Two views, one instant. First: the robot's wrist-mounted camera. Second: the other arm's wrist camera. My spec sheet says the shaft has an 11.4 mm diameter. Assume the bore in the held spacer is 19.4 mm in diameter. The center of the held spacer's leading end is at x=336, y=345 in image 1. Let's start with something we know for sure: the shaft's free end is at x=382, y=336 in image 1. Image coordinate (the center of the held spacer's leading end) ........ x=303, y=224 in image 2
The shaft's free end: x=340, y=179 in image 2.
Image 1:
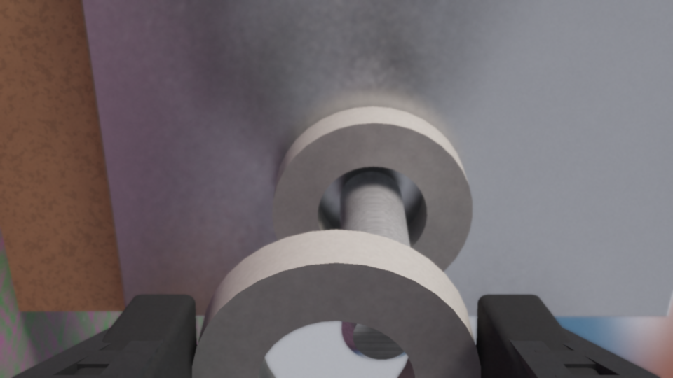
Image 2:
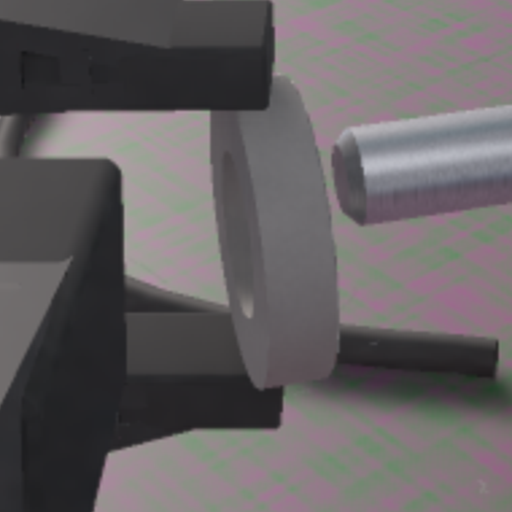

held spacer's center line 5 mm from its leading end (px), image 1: x=336, y=370
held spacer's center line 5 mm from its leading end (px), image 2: x=262, y=230
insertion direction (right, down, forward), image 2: [0.97, -0.11, 0.21]
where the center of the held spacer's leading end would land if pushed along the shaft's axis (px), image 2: x=338, y=218
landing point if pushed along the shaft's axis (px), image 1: x=336, y=326
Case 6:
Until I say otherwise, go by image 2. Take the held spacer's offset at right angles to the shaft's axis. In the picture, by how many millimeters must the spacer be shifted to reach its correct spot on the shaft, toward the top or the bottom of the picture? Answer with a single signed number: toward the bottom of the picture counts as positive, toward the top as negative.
-5 mm
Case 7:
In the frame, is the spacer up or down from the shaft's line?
It's down from the line in the frame.
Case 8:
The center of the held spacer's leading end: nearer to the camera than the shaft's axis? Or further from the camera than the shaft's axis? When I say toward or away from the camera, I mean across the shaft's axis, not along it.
further
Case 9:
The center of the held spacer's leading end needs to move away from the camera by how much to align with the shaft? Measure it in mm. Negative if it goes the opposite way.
-5
